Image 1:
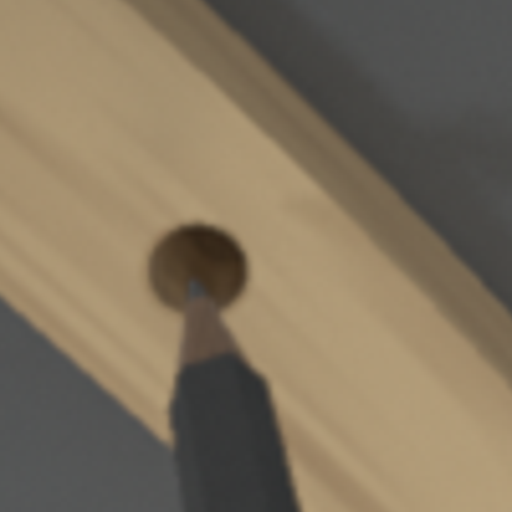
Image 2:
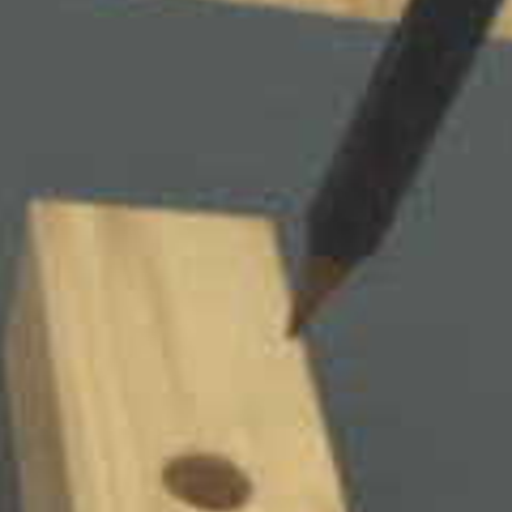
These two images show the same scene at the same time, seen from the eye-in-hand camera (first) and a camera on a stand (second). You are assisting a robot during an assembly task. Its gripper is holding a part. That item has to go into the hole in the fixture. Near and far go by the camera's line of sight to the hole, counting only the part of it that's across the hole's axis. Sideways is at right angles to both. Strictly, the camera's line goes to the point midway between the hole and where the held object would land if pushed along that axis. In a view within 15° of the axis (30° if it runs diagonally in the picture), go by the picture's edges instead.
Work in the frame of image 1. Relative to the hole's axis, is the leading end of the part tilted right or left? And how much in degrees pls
left, 19°
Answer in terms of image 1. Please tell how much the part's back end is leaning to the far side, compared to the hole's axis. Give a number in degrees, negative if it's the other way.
2
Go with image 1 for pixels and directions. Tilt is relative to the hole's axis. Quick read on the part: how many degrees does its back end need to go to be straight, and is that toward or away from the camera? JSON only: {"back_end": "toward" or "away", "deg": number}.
{"back_end": "toward", "deg": 2}
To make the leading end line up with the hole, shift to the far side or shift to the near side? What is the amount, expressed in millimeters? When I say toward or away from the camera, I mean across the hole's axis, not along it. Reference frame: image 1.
far side, 6.7 mm
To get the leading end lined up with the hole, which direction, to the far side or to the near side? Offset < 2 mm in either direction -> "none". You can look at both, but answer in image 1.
far side
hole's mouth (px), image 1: (196, 272)
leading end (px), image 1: (194, 283)
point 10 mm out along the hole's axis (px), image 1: (179, 297)
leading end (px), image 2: (289, 338)
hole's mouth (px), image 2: (208, 478)
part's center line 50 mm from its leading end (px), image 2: (409, 93)
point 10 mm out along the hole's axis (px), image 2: (221, 417)
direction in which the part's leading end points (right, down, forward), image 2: [-0.13, 0.66, 0.74]
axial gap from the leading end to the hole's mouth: 22.4 mm
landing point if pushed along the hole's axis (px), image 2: (257, 477)
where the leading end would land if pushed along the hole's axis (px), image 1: (231, 229)
